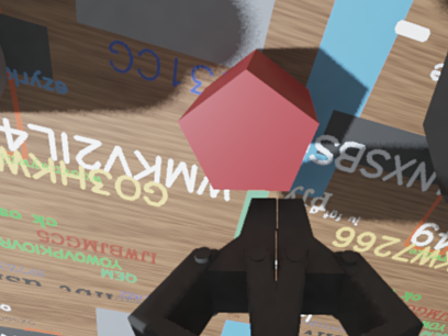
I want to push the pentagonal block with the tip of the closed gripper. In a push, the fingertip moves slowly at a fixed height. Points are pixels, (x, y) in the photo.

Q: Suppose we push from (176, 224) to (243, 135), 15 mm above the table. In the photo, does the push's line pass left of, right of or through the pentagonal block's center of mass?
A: Through it

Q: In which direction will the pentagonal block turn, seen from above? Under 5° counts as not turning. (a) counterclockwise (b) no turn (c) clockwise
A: b
